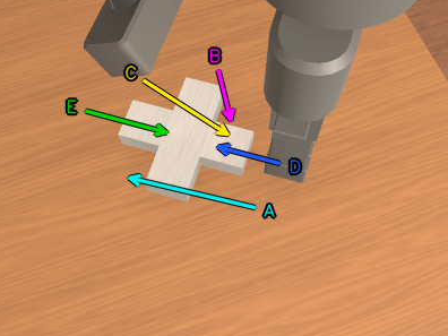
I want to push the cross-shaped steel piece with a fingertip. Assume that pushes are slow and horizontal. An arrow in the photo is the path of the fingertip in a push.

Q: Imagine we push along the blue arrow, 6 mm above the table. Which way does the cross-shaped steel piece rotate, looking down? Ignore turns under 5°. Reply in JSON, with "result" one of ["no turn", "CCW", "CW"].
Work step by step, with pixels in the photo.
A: The push goes from [279, 163] to [218, 147].
In the photo, it goes mostly left.
The center of mass is at [186, 137].
The push's line passes through the center of mass.
Pushing left, through the center of mass, slides it with almost no turn.
Answer: {"result": "no turn"}
